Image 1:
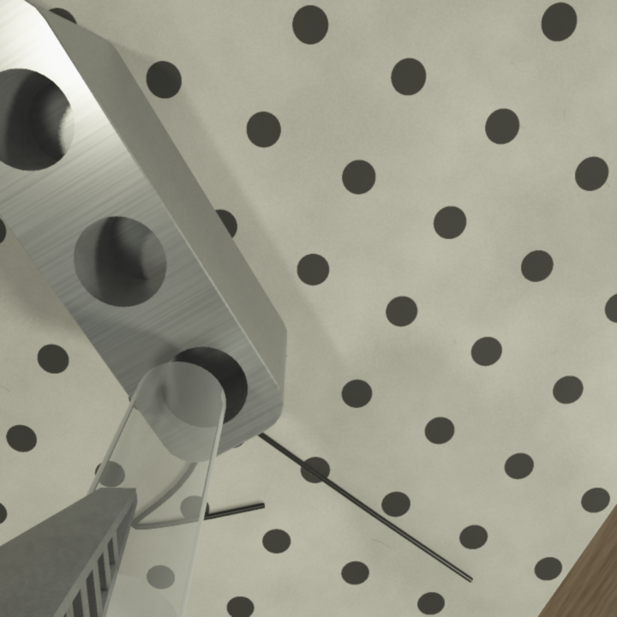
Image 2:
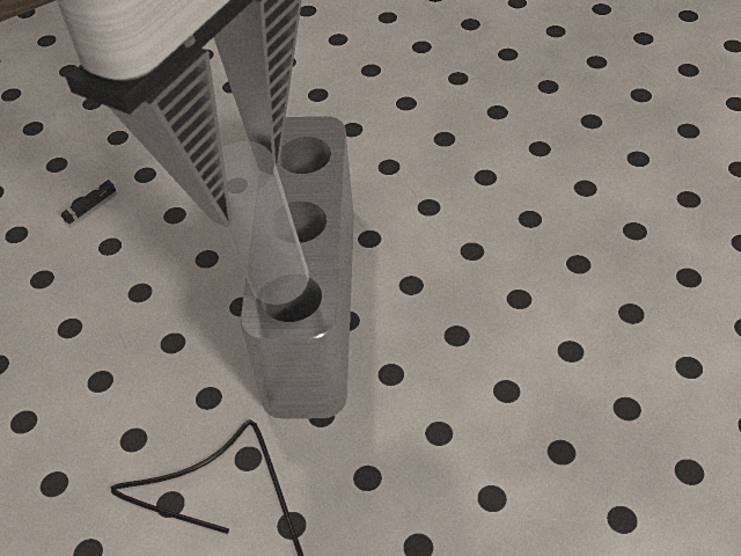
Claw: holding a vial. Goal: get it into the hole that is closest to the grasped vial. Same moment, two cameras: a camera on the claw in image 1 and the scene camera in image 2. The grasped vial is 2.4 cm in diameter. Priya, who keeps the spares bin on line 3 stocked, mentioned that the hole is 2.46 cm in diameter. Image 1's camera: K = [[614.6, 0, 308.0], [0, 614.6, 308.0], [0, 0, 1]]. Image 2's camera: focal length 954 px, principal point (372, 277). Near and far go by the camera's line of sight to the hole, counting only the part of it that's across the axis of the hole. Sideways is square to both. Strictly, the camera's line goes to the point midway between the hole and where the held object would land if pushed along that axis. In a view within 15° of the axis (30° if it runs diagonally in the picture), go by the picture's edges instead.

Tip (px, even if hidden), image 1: (181, 399)
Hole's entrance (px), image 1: (204, 387)
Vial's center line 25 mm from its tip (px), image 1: (162, 456)
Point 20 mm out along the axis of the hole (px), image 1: (192, 419)
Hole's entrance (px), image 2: (291, 297)
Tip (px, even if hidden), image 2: (279, 280)
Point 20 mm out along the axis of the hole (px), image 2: (285, 266)
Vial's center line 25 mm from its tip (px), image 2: (267, 244)
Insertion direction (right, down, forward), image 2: [0.05, 0.63, 0.78]
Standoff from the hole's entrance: 8.3 mm
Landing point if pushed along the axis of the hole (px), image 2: (282, 292)
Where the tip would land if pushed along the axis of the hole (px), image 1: (187, 387)
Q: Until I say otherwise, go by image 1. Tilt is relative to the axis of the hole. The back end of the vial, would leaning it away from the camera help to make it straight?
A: No
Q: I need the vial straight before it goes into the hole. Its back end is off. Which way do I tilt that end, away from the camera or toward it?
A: Toward the camera.
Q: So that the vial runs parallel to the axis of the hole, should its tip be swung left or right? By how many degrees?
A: 2.9° right
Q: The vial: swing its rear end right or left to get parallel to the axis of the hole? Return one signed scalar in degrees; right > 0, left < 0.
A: -2.9
